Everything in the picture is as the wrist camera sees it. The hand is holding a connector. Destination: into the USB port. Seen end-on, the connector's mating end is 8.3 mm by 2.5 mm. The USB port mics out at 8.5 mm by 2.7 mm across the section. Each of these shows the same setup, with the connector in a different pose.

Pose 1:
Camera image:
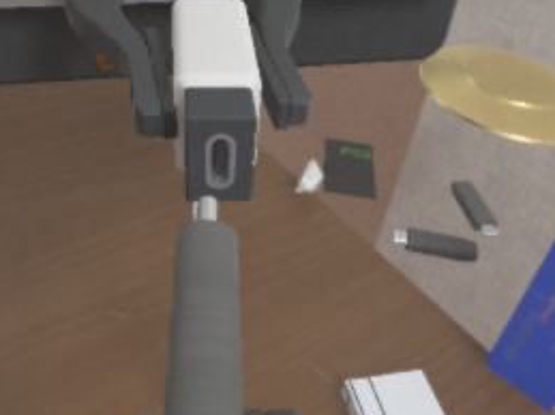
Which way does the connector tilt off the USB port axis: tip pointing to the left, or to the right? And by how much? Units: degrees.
Right, 3 degrees
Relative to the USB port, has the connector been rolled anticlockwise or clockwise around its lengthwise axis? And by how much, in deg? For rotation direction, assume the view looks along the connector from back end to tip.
Clockwise, 2 degrees

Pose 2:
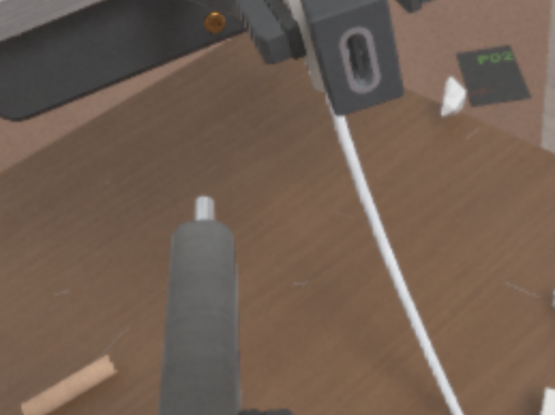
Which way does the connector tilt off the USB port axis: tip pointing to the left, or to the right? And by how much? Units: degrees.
Right, 4 degrees
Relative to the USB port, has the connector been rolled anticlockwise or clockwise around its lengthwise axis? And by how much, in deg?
Clockwise, 14 degrees

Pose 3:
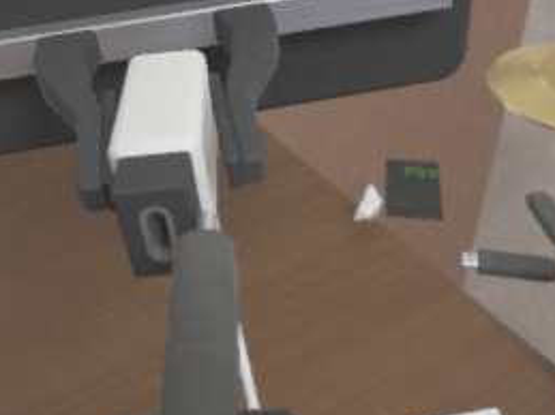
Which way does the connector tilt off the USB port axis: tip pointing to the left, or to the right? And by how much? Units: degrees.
0 degrees
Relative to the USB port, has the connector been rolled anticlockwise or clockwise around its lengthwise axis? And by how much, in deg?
Clockwise, 4 degrees

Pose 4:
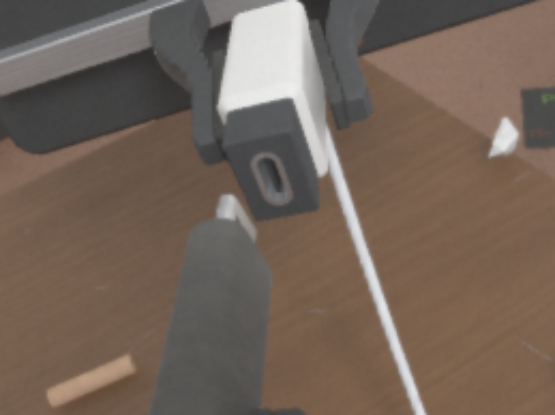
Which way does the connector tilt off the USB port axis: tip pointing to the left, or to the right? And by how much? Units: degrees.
Right, 2 degrees
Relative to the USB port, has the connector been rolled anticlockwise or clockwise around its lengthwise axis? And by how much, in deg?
Anticlockwise, 7 degrees

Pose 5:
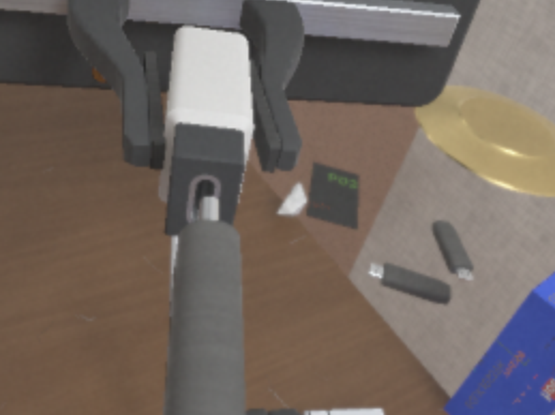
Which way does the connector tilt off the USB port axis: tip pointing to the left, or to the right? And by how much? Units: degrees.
0 degrees
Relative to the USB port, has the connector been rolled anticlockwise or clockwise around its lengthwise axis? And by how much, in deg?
0 degrees

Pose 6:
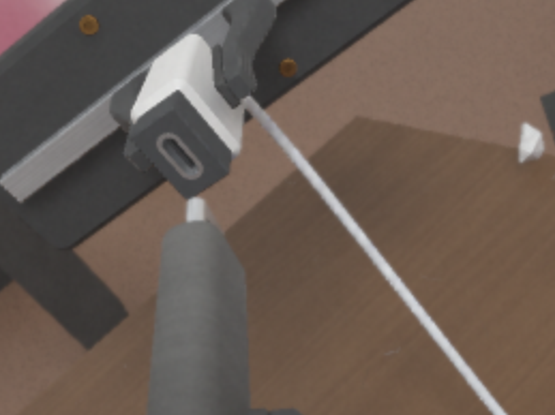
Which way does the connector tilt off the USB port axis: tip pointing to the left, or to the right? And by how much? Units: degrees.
Left, 6 degrees
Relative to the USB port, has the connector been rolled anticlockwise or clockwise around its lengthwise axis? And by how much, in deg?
Clockwise, 15 degrees

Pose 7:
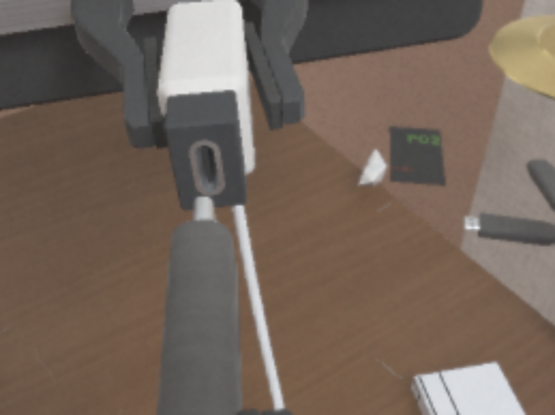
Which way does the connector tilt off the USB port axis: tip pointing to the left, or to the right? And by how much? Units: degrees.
0 degrees
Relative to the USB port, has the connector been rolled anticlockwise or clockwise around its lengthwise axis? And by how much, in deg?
0 degrees

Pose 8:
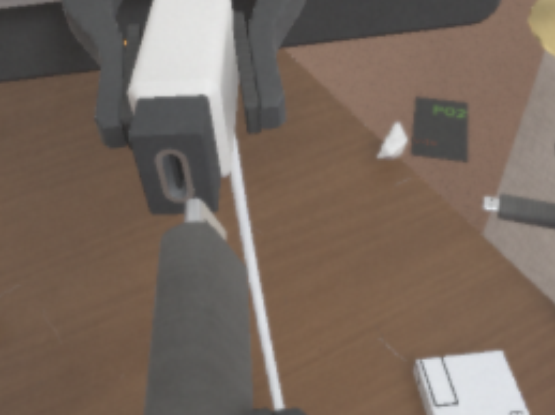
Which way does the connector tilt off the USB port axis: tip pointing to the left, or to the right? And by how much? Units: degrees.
Left, 3 degrees
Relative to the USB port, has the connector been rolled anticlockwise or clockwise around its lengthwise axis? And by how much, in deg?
Anticlockwise, 23 degrees
